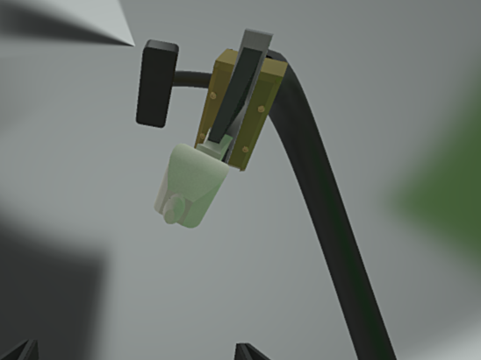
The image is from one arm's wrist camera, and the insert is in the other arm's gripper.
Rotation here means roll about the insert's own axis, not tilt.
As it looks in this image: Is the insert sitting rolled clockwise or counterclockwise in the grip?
clockwise
